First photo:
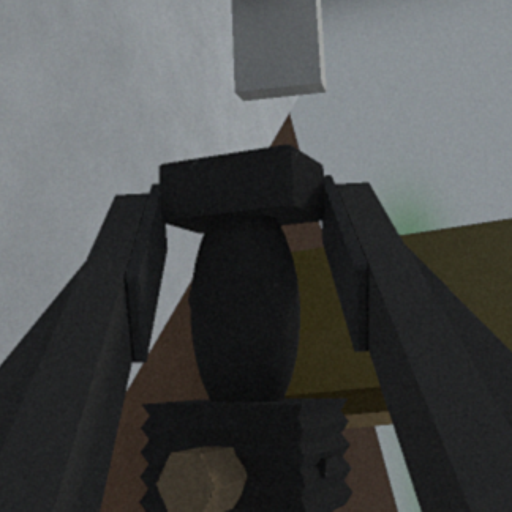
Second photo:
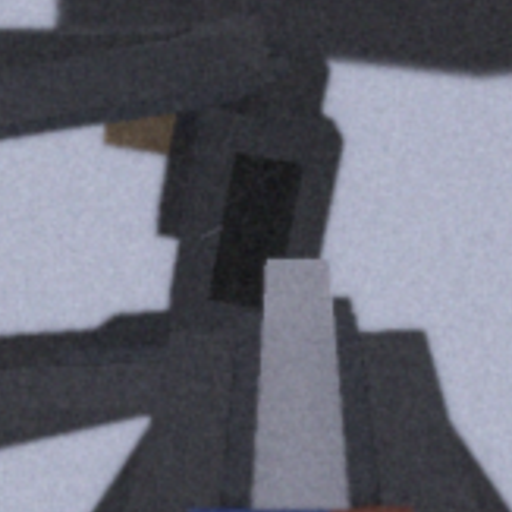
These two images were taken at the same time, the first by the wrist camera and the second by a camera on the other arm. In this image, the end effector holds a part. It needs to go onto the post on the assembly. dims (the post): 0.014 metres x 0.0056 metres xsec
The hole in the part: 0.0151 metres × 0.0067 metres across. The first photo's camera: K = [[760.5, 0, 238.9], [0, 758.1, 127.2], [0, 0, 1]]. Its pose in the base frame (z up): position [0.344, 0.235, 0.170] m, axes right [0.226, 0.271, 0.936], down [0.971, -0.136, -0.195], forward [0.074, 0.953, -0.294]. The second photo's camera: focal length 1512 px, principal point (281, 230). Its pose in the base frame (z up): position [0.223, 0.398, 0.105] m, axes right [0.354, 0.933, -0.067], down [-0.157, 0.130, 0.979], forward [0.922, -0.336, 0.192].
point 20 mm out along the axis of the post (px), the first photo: (287, 215)

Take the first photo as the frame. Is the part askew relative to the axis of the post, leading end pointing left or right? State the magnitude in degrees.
1 degree right
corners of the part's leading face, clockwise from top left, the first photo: (156, 163), (290, 142), (325, 164), (200, 182)
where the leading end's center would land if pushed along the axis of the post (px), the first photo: (238, 89)

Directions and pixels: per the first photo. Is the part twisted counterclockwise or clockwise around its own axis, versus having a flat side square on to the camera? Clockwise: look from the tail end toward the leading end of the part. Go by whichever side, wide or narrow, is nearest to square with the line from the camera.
counterclockwise

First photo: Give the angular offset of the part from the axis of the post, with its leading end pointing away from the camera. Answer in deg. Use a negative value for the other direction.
4

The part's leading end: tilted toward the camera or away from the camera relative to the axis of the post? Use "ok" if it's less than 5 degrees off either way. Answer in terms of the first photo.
ok
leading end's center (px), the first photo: (241, 164)

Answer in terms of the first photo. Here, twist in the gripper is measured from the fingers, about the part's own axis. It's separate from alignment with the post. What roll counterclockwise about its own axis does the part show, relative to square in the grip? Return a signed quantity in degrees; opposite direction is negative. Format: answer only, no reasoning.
26
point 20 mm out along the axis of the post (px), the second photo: (298, 266)
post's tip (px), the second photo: (298, 332)

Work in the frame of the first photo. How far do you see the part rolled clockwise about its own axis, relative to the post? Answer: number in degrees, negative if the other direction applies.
-12
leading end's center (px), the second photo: (255, 232)
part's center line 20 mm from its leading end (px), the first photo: (244, 296)
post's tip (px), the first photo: (281, 92)
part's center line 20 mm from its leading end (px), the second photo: (247, 182)

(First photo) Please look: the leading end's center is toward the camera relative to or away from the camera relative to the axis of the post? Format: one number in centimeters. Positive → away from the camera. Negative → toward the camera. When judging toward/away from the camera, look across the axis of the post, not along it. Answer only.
-0.3
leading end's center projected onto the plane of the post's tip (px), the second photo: (251, 270)
